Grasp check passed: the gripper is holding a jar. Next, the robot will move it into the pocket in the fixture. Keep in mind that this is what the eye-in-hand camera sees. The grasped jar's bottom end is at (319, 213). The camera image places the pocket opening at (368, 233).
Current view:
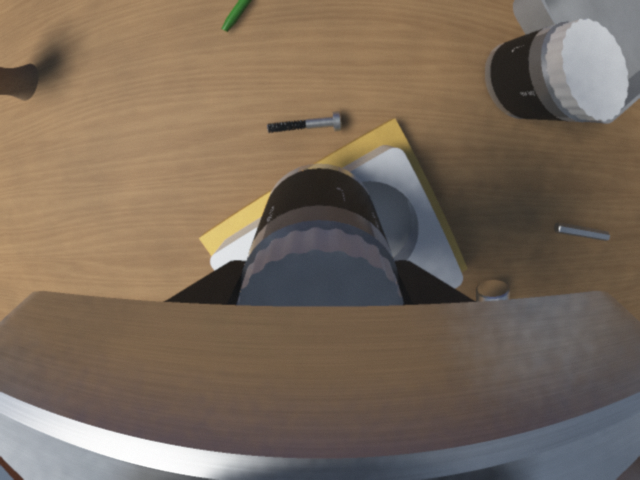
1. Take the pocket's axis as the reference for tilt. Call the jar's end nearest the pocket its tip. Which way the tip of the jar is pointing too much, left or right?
It points too much to the right.

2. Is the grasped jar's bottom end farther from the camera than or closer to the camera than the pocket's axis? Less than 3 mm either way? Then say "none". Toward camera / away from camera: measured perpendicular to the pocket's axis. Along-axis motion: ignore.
Closer

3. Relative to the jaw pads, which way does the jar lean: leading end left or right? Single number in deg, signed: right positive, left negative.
-0.2

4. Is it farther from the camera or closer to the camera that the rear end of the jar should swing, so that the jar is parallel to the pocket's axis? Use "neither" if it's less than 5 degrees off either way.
Closer

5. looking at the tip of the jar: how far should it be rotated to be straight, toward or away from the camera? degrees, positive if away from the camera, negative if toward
+9.1°

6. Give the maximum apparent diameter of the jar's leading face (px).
97 px

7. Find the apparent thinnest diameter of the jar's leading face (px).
88 px

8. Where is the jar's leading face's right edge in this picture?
(367, 202)

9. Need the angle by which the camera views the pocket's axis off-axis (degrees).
19.9 degrees

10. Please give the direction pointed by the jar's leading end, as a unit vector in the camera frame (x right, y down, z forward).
[0.00, -0.48, 0.88]

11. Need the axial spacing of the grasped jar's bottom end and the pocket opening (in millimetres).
3.9 mm
